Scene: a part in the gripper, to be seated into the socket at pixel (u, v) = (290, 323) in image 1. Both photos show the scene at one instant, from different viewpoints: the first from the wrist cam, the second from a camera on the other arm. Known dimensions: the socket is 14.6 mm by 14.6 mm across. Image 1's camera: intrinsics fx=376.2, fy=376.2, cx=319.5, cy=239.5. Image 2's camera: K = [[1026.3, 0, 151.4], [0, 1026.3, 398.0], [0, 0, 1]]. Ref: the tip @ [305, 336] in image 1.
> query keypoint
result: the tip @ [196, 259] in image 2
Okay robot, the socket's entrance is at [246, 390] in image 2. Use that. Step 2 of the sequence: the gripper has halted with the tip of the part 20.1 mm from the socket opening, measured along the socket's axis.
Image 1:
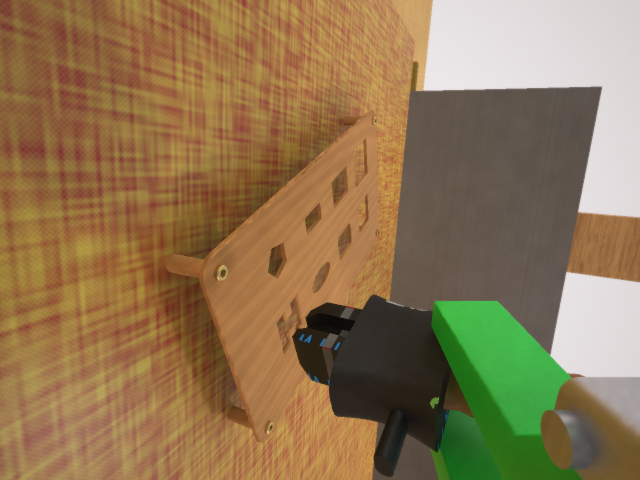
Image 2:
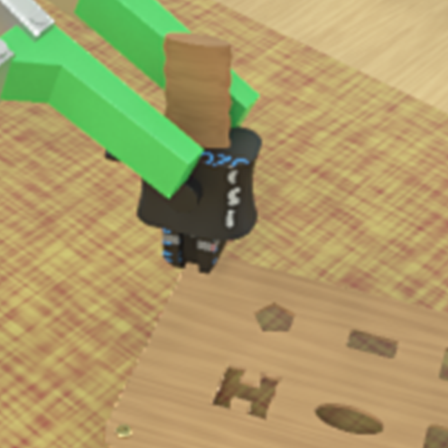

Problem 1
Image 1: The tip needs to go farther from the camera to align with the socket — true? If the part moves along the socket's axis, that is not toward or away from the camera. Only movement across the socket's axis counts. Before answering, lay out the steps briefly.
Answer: Image 1: tip at [305, 336], socket at [290, 323]
Image 2: tip at [196, 259], socket at [246, 390]
Let g be the gap along the axis, d the offset away from image 1's camera, and s the offset downward in image 1
s ≈ 2.7 mm
In image 1 it looks 4.6 mm out along the axis: 0.91 g + 0.42 d = 4.6
In image 2 it looks 33.8 mm out along the axis: 0.64 g - 0.68 d - 0.36 s = 33.8
Solving: g = 20.0 mm, d = -32.3 mm
Final answer: Yes

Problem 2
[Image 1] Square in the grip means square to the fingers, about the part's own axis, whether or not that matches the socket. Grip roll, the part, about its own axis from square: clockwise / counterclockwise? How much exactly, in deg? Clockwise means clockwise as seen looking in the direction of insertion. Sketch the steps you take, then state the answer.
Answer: Across its tip, its midline runs from [295, 350] to [313, 324]
Square in the fingers, that would run from [295, 346] to [314, 327]
So it's rolled about 14° counterclockwise
Final answer: Counterclockwise, 14 degrees

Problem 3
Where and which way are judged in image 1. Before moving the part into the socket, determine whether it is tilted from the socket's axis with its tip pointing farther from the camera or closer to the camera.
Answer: Farther

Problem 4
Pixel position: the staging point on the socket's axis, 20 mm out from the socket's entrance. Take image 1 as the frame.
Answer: [341, 336]

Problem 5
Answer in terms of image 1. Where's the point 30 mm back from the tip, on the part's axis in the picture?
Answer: [417, 366]

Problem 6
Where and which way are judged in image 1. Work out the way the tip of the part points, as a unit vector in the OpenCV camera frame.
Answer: [-0.88, -0.11, 0.47]

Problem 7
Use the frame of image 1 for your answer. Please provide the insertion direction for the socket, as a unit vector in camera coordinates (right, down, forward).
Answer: [-0.91, -0.13, 0.39]

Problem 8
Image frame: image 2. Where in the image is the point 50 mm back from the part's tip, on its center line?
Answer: [197, 94]

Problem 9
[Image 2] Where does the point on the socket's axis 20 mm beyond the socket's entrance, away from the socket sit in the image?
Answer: [252, 340]

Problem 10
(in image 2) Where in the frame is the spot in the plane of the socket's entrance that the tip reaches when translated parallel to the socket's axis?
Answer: [193, 311]

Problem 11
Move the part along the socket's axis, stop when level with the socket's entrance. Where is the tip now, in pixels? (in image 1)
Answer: [242, 320]
